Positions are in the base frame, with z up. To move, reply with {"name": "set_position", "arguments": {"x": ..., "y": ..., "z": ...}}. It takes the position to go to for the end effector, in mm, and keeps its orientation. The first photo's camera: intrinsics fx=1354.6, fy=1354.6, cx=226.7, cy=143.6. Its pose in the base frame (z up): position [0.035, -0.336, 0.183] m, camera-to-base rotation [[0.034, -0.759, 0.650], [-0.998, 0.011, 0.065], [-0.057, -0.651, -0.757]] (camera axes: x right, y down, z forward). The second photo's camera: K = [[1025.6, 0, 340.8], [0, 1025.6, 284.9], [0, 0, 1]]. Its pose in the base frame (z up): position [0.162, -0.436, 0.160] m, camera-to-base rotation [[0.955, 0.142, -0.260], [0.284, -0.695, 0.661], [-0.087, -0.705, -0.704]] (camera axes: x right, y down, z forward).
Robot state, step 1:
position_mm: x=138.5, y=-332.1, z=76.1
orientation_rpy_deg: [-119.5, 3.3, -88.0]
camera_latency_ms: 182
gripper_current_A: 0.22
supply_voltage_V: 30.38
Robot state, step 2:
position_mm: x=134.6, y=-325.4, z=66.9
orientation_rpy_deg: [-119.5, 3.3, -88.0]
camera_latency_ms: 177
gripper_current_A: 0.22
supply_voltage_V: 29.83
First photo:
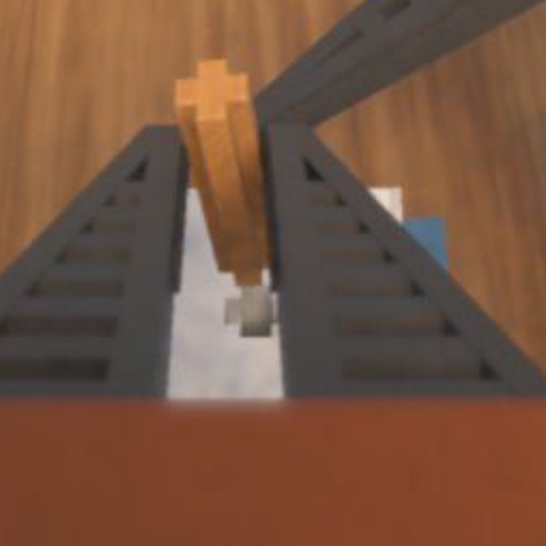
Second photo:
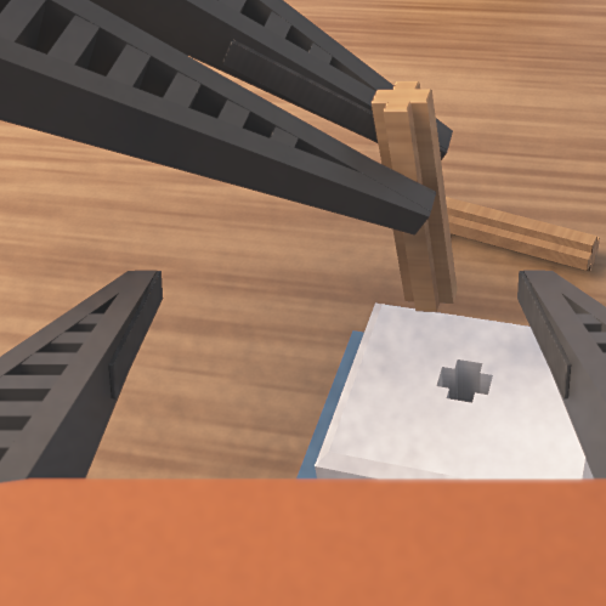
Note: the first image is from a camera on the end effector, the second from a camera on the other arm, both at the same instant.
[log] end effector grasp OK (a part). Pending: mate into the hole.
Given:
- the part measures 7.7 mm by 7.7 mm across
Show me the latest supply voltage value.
29.83 V
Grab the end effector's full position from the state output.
x=134.6, y=-325.4, z=66.9
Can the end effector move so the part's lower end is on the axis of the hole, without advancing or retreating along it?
{"name": "set_position", "arguments": {"x": 139.9, "y": -325.4, "z": 66.9}}
